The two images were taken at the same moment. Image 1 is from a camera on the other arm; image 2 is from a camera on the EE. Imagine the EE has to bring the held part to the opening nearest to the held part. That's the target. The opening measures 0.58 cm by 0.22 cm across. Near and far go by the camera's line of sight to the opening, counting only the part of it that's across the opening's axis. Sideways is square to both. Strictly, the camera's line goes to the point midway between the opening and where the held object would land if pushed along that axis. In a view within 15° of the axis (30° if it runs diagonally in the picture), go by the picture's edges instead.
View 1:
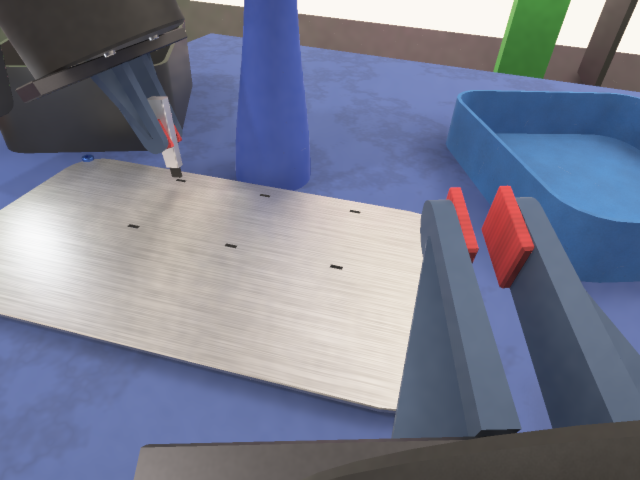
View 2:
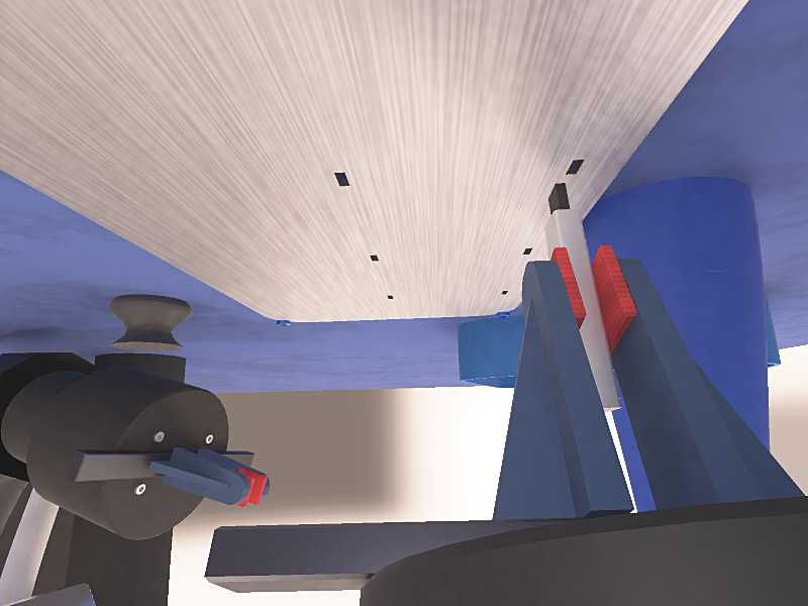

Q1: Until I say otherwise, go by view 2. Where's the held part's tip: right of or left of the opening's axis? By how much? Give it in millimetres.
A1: left, 4.0 mm
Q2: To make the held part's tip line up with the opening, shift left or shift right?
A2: right
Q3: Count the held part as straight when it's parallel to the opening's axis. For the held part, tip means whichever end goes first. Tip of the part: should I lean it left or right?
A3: Right.
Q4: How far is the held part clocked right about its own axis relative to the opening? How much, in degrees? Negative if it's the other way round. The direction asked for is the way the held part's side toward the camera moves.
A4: 2
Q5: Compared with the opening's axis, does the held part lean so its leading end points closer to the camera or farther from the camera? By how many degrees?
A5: farther, 6 degrees
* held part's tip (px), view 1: (177, 176)
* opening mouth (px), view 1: (181, 180)
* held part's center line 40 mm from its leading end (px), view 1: (158, 105)
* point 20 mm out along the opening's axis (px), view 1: (175, 148)
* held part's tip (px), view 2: (556, 190)
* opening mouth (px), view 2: (574, 167)
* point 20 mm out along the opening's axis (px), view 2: (585, 260)
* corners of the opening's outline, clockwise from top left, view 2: (573, 160), (584, 159), (576, 174), (565, 174)
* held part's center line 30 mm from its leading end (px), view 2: (581, 333)
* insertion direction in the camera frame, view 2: [-0.03, -0.97, 0.23]
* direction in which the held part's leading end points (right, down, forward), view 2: [-0.04, -0.94, 0.33]
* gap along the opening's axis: 4.7 mm
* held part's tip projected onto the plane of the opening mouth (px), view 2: (554, 169)
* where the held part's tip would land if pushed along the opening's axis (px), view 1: (178, 184)
